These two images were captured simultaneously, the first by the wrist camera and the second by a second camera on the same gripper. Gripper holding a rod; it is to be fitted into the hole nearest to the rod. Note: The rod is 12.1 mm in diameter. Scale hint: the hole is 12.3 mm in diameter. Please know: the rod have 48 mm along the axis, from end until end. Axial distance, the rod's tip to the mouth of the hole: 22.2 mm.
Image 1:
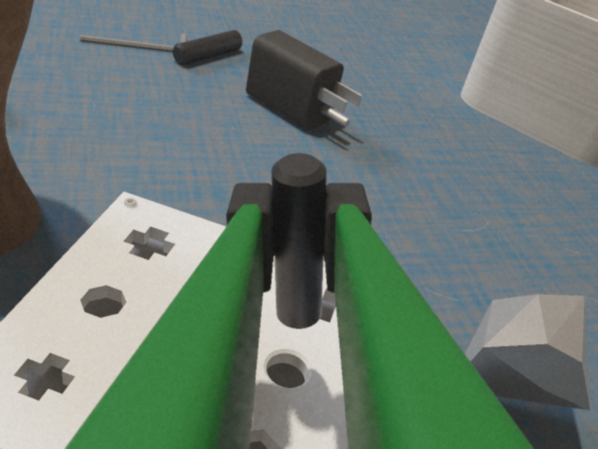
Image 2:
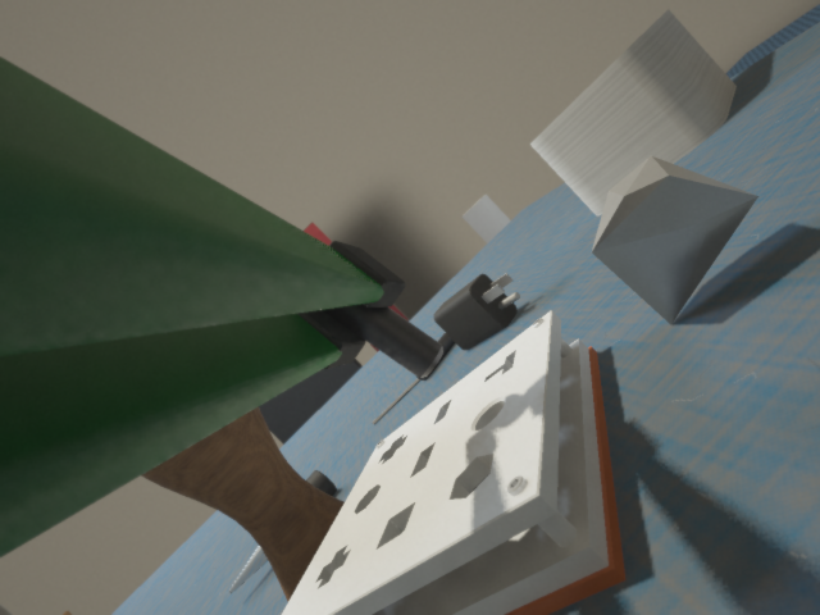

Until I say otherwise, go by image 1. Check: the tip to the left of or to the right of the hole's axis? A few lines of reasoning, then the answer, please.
Tip at [299, 315], hole at [287, 368]
Gap along the axis ≈ 22.2 mm
Pushed straight in, it lands at [284, 368]
Its miss has a component of 3.5 px to the left
Scale that way ≈ 3.5 px/mm
Offset = 3.5 / 3.5 = 1.0 mm
Answer: Left
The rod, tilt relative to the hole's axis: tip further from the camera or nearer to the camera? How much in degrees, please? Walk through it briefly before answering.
Tip at [299, 315]
30 mm back along its center line: [299, 227]
If it were straight, that would be at [323, 229]
The difference has a component of 3.2 px nearer to the camera
At about 2.64 px/mm, that's 3.2 / 2.64 = 1.2 mm
Its top leans asin(1.2 / 30) = 2° that way, so its tip points further from the camera
Answer: Further, 2°
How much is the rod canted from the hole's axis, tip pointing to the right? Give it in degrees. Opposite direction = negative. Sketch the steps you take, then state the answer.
Tip at [299, 315]
30 mm back along its center line: [299, 227]
If it were straight, that would be at [323, 229]
The difference has a component of 23.6 px to the left
At about 4.26 px/mm, that's 23.6 / 4.26 = 5.5 mm
Its top leans asin(5.5 / 30) = 11° that way, so its tip points to the right
Answer: 11
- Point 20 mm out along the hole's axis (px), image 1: [301, 321]
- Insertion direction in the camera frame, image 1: [-0.19, 0.76, 0.62]
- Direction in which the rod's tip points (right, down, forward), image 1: [0.00, 0.78, 0.63]
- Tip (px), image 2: [434, 363]
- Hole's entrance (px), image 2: [488, 413]
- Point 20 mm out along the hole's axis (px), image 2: [442, 366]
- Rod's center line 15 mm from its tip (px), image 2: [393, 335]
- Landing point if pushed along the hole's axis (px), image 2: [485, 416]
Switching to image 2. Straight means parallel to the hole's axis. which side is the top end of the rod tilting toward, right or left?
left
